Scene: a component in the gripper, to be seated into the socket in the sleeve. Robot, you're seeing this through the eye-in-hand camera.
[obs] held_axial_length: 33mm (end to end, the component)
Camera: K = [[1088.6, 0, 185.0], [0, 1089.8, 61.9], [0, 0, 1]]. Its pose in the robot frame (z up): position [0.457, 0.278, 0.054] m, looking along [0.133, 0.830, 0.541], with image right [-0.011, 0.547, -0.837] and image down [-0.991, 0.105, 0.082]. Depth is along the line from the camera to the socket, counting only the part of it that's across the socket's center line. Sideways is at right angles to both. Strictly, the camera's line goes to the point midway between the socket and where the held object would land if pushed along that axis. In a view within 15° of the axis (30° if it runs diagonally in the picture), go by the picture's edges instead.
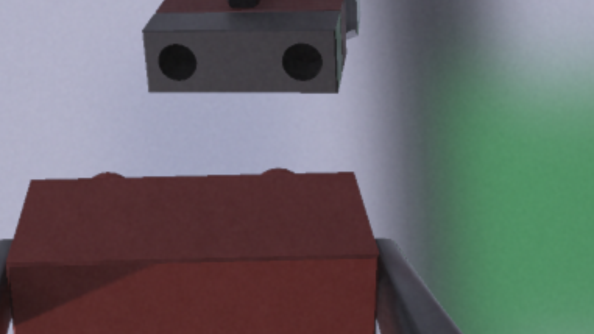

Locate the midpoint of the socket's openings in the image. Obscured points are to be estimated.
(238, 62)

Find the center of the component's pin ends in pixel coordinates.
(193, 191)

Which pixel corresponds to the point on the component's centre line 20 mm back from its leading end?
(193, 261)

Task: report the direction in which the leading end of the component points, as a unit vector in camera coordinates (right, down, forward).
[0.00, -0.36, 0.93]

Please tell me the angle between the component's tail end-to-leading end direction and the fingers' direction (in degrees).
0

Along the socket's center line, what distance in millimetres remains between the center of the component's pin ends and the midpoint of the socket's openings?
59 mm

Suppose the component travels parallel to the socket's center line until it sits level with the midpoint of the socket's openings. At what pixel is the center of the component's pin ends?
(252, 53)

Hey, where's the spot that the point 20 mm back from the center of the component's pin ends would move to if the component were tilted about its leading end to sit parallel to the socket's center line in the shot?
(163, 261)

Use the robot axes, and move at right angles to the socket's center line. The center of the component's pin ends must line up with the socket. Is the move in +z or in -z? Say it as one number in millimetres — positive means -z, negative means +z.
-3

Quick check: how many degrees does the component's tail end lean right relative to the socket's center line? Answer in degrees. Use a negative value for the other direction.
11

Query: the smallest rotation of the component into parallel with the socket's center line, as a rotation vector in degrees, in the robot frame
[-10, 5, 2]

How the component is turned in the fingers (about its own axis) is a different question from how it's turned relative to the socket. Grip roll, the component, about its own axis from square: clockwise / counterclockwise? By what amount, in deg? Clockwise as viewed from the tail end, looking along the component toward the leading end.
1 deg counterclockwise

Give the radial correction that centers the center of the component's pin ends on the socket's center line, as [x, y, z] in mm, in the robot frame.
[-1.6, -0.1, 3.1]

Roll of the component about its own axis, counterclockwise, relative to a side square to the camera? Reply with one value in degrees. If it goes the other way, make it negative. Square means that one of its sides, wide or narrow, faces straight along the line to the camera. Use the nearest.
1

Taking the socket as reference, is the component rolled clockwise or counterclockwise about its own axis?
Clockwise

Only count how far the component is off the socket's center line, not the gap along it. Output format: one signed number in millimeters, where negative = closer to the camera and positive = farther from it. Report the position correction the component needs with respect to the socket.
3

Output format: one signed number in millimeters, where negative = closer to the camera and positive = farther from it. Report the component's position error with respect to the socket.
-3

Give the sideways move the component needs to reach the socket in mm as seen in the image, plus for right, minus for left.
-2 mm

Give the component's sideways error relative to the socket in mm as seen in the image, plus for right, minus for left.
+2 mm

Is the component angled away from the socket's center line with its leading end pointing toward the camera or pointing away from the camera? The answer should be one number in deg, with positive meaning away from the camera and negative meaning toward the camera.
5

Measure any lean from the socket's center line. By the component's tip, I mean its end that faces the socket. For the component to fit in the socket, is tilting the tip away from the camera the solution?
No
